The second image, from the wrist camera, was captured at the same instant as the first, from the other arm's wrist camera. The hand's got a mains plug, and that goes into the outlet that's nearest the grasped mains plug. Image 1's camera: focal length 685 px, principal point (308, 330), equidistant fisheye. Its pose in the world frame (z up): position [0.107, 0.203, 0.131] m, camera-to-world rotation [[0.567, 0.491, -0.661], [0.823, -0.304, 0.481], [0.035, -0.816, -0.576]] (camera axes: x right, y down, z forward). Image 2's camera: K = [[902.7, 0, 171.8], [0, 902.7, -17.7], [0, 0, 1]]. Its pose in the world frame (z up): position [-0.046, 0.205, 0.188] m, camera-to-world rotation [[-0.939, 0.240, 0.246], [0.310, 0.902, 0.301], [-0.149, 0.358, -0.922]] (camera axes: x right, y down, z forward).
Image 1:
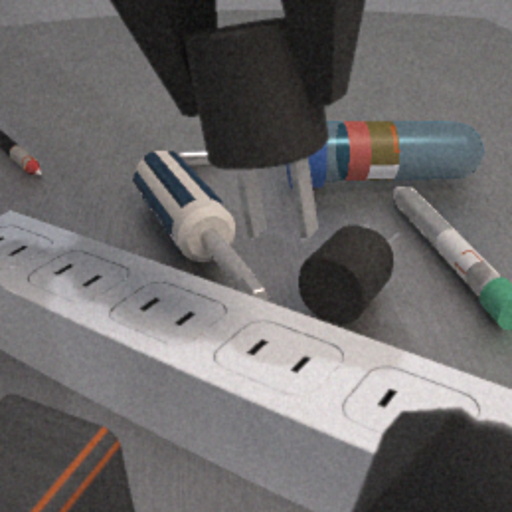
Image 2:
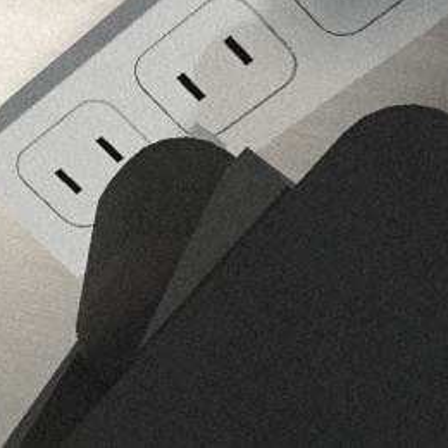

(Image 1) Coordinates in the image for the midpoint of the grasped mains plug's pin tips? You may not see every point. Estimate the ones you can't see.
(283, 235)
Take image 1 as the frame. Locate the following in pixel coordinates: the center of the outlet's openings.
(278, 355)
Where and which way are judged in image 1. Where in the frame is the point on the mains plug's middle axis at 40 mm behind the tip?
(252, 53)
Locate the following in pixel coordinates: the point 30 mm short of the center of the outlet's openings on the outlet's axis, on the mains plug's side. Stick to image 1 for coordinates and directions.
(280, 248)
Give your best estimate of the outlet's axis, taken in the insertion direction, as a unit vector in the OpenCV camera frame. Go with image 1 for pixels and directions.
[-0.04, 0.82, 0.58]
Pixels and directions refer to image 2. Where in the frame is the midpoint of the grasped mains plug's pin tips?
(183, 163)
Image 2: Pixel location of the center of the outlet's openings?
(214, 69)
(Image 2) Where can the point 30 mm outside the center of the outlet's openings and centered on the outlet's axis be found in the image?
(195, 149)
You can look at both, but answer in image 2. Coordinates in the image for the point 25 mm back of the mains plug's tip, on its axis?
(186, 240)
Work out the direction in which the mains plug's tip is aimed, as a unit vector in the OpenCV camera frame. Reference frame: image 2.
[0.00, -0.23, 0.97]
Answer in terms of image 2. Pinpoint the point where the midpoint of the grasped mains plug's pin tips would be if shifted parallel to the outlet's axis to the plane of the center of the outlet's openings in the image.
(207, 70)
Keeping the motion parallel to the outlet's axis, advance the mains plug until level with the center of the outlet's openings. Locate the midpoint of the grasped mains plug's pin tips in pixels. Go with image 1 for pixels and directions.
(281, 358)
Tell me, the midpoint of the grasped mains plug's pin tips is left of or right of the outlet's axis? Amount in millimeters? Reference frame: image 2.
left, 1 mm
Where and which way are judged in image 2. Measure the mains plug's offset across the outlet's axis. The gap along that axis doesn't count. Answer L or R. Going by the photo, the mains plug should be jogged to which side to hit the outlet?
R
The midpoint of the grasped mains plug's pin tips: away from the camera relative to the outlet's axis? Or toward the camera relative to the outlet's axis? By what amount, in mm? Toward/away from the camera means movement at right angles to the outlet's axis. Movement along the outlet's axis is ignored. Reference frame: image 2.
away, 1 mm
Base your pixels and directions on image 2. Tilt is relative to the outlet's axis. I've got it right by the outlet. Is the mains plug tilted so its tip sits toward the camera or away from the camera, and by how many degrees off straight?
Tip away from the camera, 10°
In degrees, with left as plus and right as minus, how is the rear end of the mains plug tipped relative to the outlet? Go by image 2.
-7°
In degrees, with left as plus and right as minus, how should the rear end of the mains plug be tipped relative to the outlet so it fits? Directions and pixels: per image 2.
+7°
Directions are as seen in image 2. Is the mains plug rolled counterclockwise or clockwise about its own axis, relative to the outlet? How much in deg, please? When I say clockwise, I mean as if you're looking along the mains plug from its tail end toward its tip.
counterclockwise, 9°
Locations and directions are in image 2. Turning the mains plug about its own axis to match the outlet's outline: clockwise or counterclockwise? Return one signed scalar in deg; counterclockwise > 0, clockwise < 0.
-9
